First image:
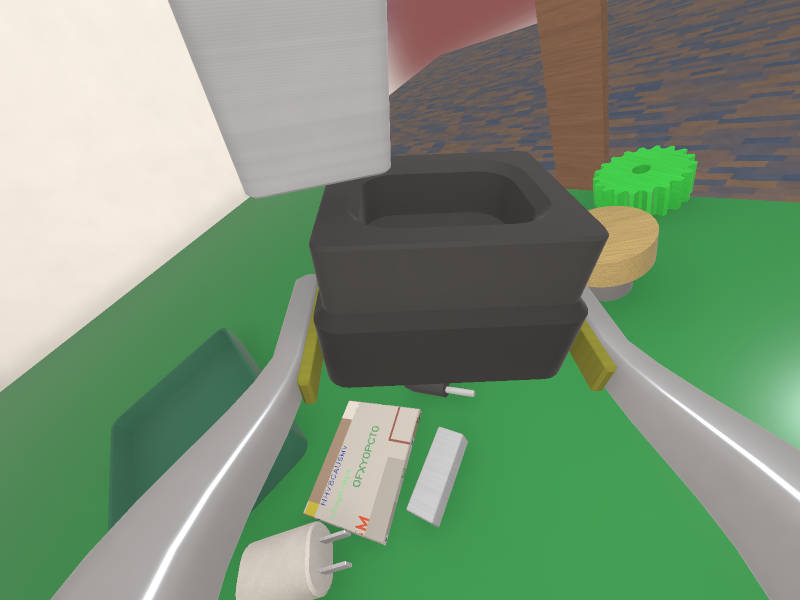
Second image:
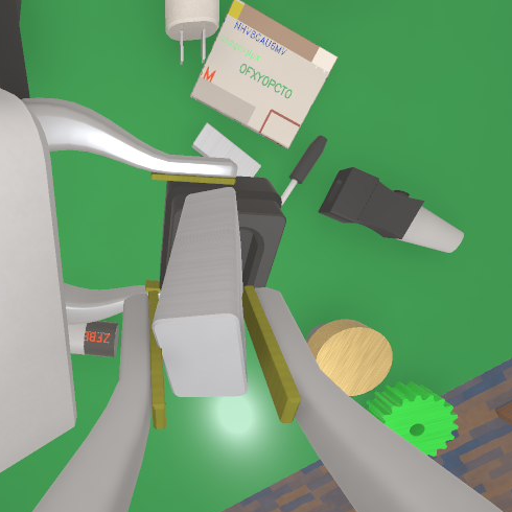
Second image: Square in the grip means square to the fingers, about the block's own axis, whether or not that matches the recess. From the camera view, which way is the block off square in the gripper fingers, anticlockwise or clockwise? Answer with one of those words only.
anticlockwise

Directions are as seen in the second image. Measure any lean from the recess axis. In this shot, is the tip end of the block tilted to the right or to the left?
It's tilted to the right.

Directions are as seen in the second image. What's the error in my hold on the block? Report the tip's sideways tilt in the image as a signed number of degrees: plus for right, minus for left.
8°

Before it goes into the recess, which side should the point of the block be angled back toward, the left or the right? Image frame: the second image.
It should be angled back toward the left.

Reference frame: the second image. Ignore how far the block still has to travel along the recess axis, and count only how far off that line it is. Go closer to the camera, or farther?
Farther.

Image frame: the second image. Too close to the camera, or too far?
Too close.

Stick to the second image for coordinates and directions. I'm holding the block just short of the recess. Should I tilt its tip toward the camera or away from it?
Toward the camera.

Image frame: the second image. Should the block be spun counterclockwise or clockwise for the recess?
Clockwise
